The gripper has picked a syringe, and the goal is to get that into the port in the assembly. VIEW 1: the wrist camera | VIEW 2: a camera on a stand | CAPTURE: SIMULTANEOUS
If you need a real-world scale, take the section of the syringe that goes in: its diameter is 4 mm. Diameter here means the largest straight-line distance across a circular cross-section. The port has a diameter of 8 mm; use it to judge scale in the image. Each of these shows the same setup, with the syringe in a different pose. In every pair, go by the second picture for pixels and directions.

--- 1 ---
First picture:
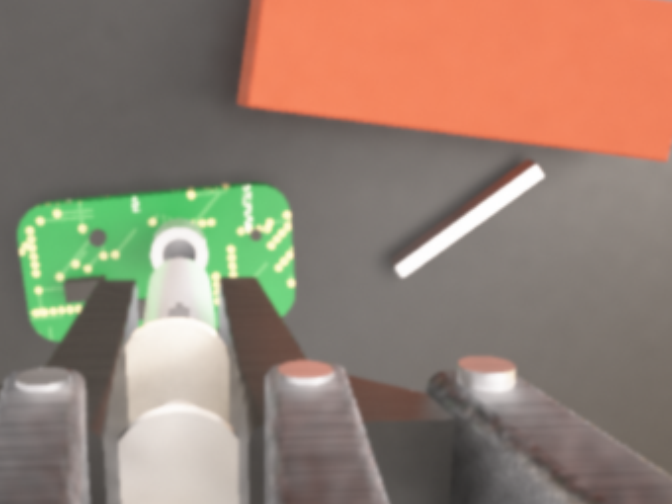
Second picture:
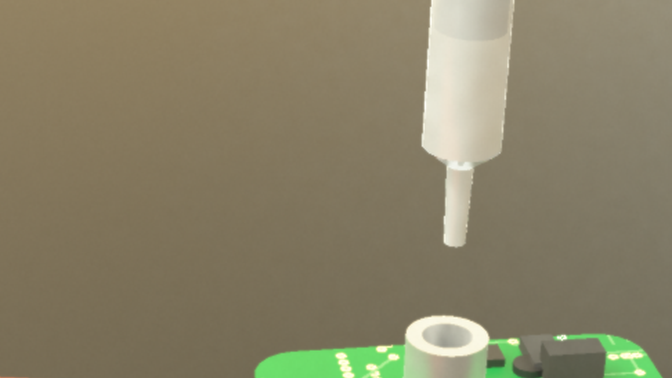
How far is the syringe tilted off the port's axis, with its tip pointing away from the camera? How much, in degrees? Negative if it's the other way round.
0
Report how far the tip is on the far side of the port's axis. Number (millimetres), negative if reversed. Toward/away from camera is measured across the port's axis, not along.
0.0
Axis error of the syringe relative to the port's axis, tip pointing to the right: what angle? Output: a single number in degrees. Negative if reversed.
0
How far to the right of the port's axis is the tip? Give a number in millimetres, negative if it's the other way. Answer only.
0.0
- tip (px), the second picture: (454, 242)
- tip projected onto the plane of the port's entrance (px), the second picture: (447, 335)

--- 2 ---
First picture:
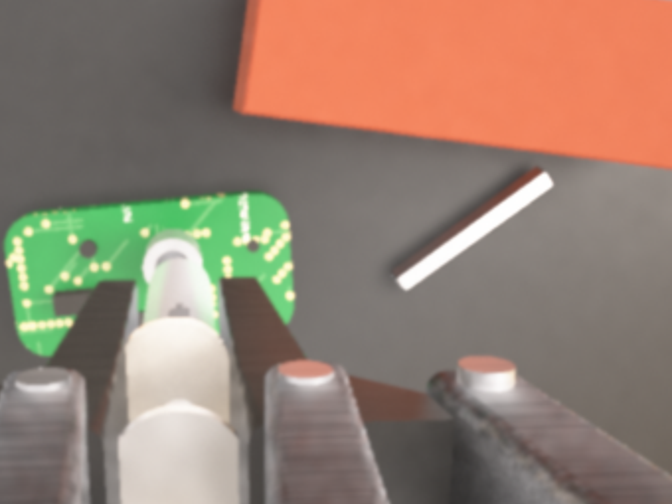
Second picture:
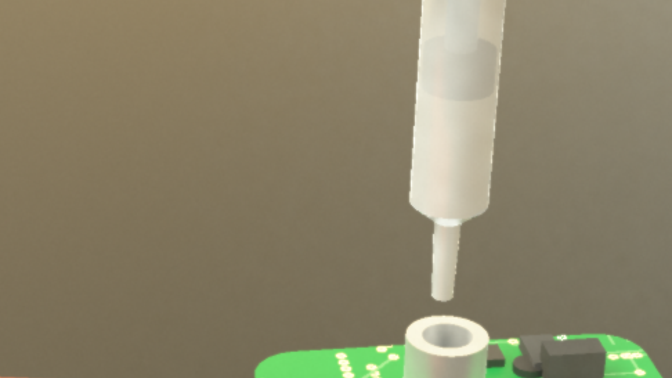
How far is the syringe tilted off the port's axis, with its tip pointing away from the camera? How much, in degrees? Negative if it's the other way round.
0
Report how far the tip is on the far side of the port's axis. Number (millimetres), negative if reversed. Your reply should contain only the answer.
-1.2
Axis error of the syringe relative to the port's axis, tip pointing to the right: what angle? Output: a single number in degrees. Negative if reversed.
0
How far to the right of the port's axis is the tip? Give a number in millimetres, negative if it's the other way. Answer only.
-1.3
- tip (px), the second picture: (442, 296)
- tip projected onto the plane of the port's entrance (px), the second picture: (439, 339)

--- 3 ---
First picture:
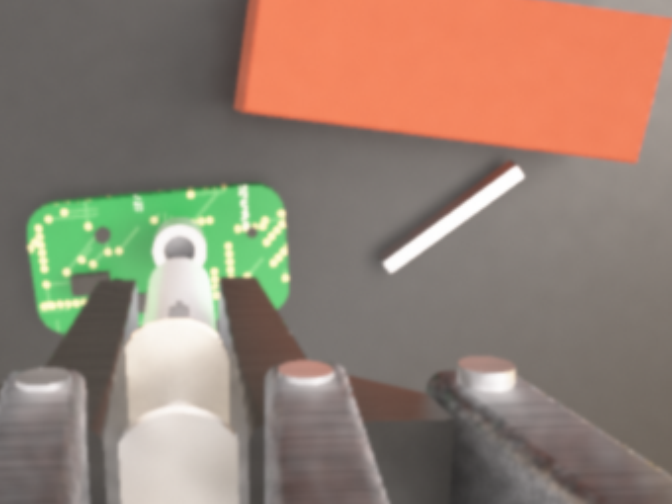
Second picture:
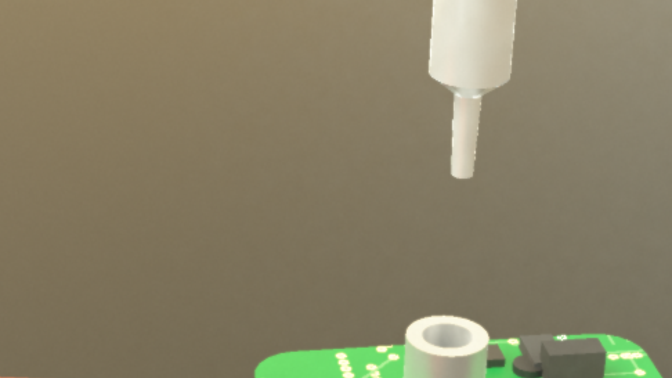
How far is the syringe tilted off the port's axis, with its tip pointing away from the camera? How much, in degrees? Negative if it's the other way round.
0
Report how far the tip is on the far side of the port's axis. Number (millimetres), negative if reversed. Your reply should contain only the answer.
-1.5
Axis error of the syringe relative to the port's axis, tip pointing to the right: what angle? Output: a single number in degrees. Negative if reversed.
0
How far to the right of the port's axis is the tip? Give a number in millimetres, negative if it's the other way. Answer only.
0.3
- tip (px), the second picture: (462, 174)
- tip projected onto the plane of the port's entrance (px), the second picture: (449, 340)

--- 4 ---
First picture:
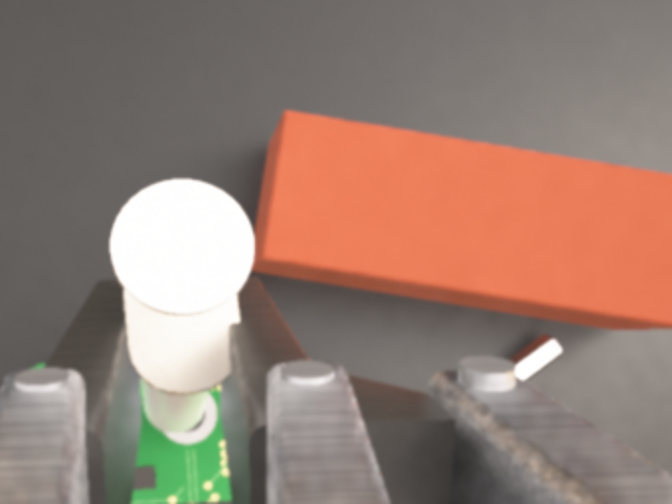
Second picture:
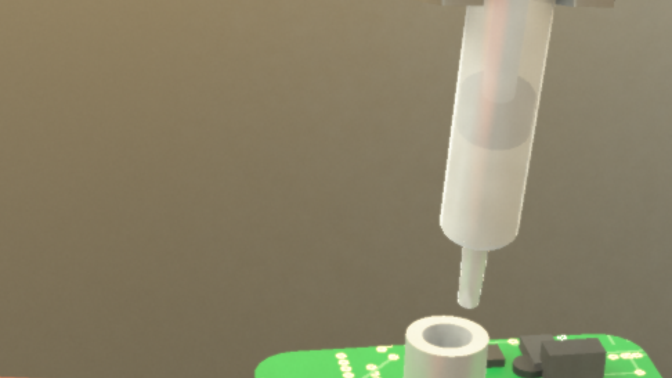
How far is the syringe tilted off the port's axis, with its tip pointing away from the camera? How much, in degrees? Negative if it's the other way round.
15
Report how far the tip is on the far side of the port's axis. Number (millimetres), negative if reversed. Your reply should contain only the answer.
0.9
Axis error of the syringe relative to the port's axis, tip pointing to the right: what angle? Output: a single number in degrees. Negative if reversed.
-3
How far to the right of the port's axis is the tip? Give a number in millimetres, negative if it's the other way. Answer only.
2.8
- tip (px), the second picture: (468, 301)
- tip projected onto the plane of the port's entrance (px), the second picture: (465, 334)

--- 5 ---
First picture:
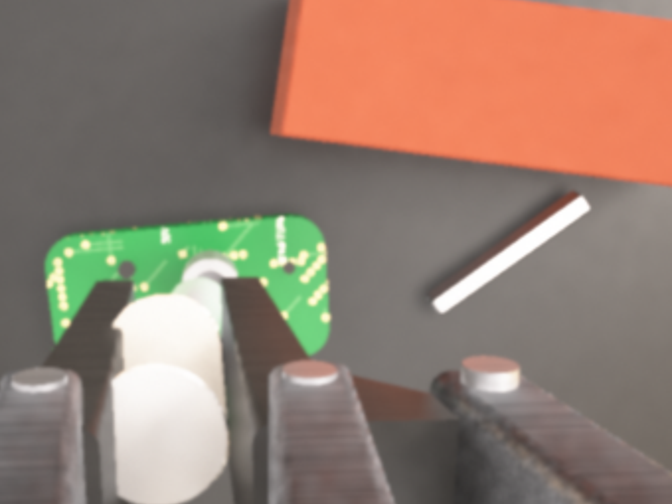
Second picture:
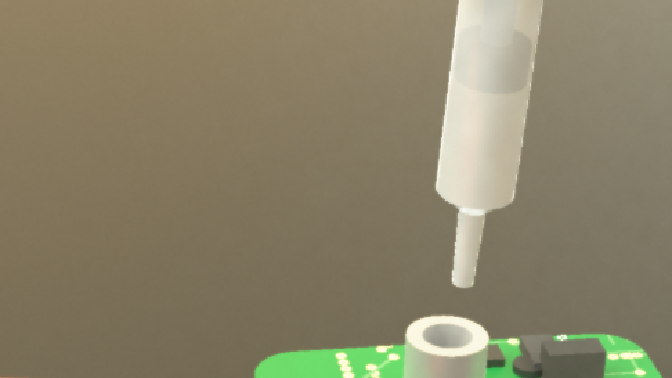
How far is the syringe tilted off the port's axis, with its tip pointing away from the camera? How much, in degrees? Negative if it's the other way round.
3
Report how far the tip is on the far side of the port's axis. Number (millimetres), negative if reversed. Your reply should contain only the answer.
0.2
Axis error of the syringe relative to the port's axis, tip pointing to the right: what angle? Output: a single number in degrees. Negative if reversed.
-3
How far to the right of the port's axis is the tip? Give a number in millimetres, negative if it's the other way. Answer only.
1.7
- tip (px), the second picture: (462, 282)
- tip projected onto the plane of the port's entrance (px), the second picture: (458, 335)

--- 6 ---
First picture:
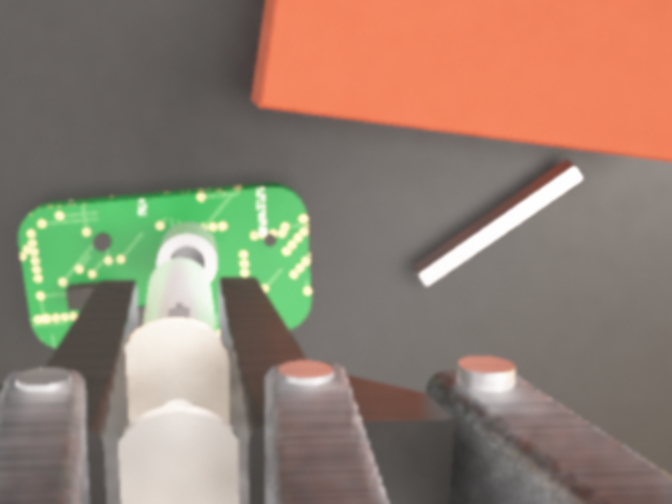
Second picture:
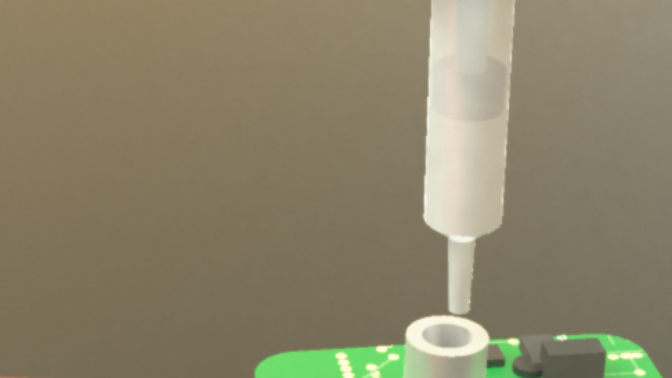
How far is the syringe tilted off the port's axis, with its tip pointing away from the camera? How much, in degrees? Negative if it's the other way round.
2
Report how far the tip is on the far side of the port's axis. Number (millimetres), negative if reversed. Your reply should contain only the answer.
0.6
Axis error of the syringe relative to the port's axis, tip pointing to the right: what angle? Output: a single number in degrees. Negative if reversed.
2
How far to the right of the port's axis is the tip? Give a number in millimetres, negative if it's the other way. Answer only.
1.4
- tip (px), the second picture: (458, 308)
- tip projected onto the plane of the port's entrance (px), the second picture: (456, 334)
